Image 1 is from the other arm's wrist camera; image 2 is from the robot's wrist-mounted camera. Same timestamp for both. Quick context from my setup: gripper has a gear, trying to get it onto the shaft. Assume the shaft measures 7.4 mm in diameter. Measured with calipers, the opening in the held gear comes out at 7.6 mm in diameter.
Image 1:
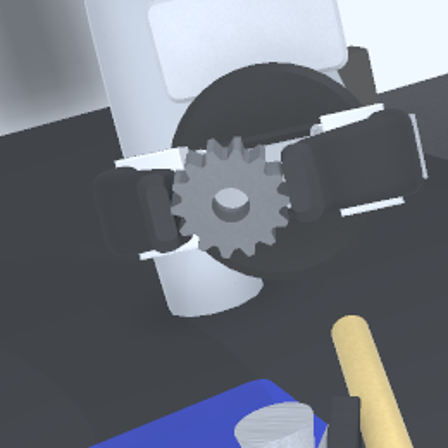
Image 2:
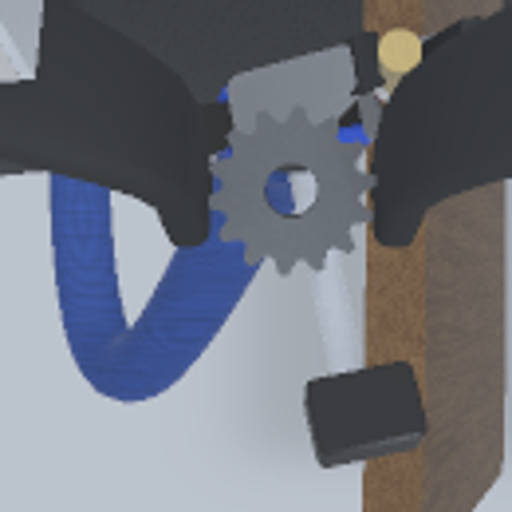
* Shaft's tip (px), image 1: [350, 331]
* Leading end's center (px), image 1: [231, 205]
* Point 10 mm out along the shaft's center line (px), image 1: [341, 307]
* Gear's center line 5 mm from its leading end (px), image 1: [231, 195]
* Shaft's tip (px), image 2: [400, 50]
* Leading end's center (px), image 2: [291, 189]
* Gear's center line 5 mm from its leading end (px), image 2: [291, 190]
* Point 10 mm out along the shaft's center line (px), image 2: [401, 43]
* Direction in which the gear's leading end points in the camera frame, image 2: [0.00, -0.24, 0.97]
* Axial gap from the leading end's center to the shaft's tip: 22 mm
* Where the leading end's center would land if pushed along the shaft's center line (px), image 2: [304, 184]
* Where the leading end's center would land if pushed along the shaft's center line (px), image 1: [239, 252]
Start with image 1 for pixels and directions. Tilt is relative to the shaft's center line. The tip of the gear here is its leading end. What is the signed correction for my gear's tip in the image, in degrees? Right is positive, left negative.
5.7°
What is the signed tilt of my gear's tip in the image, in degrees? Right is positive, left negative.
-5.7°
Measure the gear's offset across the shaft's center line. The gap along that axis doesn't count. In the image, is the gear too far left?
Yes
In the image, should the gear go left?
No
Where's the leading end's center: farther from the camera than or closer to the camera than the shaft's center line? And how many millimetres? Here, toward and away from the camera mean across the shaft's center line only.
23 mm closer
